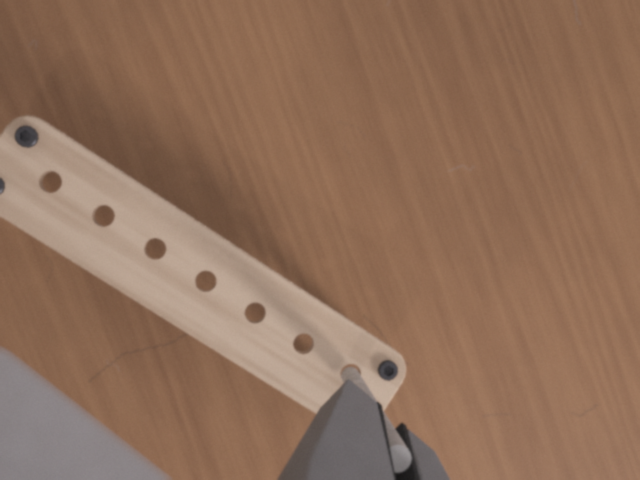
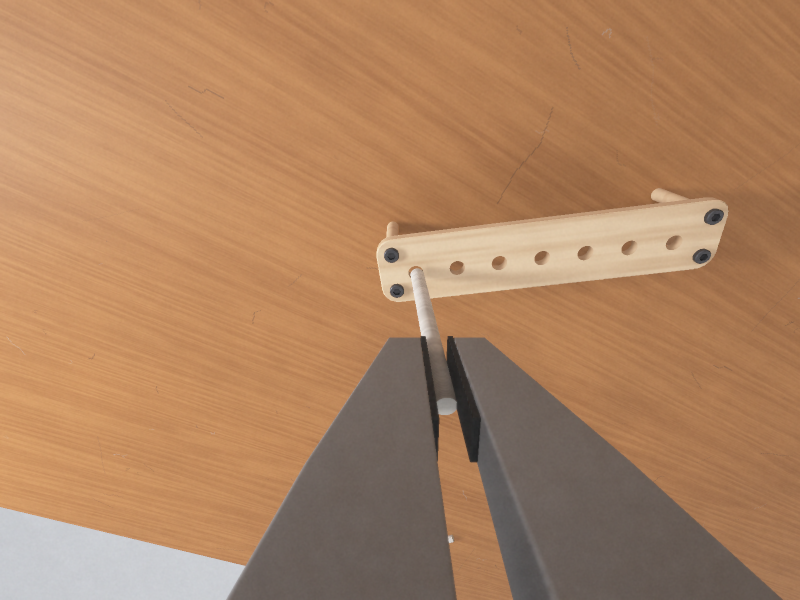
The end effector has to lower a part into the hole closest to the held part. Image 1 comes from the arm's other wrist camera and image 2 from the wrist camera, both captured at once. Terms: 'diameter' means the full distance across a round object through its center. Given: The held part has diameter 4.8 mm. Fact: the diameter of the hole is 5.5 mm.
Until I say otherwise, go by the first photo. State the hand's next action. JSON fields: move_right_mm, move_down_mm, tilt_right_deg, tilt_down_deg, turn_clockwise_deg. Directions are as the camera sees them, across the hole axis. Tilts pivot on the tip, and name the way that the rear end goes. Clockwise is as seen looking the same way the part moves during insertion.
{"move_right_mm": 0.5, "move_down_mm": 0.0, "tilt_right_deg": 3, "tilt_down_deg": 1, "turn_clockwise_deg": 0}
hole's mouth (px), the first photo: (350, 374)
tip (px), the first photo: (350, 375)
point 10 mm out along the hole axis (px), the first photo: (358, 383)
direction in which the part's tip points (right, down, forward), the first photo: [-0.09, -0.03, 1.00]
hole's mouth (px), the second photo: (415, 272)
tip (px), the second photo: (417, 274)
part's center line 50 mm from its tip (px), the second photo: (436, 362)
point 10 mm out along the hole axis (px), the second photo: (416, 285)
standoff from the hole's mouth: 2.1 mm
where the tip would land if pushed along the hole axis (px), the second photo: (416, 271)
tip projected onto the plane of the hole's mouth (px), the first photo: (348, 374)
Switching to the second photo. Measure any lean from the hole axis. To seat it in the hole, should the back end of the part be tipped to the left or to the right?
left
